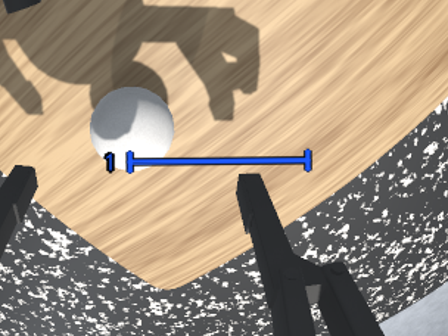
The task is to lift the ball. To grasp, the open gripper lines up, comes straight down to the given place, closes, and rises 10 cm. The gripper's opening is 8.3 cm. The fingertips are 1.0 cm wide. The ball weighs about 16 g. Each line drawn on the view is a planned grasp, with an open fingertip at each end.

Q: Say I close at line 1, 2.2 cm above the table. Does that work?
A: No
